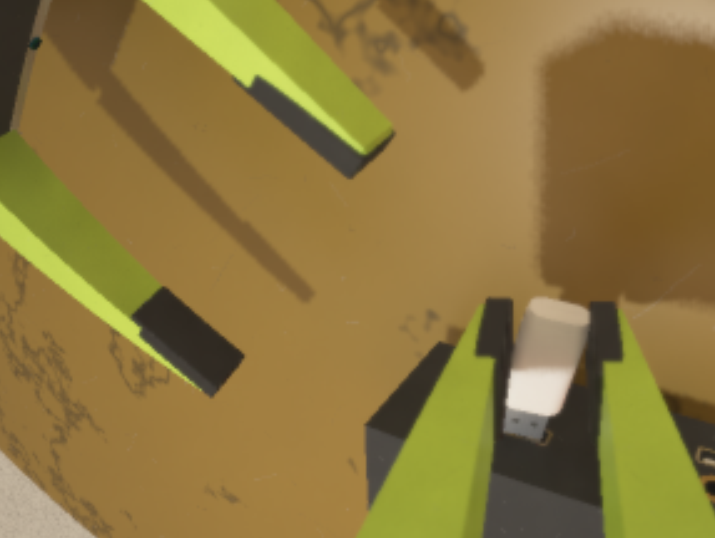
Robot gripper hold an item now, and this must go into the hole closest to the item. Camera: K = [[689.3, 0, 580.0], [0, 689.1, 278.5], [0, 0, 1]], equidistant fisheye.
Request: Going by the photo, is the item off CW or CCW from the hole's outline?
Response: It's off 16.9° CCW.

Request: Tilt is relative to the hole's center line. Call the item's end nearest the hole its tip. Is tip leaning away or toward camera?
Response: away

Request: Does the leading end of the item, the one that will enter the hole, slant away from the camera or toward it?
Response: away

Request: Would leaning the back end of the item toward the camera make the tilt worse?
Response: Yes

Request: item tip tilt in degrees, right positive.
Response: -7.0

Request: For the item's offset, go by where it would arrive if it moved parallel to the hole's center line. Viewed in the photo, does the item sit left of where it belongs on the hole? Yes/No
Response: Yes

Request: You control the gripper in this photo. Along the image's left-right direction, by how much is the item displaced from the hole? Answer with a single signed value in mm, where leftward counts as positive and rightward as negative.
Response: +2 mm

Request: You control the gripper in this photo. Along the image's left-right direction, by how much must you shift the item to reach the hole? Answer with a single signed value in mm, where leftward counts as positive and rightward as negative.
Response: -2 mm

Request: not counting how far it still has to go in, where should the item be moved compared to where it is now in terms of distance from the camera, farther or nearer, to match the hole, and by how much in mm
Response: farther, 2 mm
